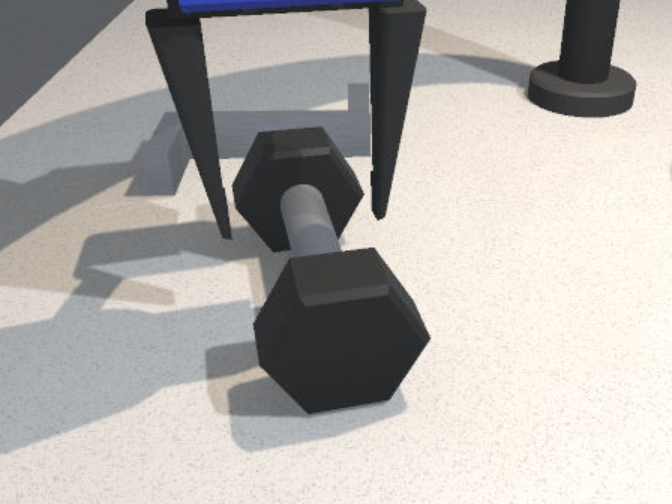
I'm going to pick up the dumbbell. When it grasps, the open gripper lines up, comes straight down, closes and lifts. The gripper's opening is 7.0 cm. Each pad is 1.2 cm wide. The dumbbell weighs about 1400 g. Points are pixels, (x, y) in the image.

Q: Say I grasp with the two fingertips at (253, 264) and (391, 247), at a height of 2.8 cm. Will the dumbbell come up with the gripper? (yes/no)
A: yes
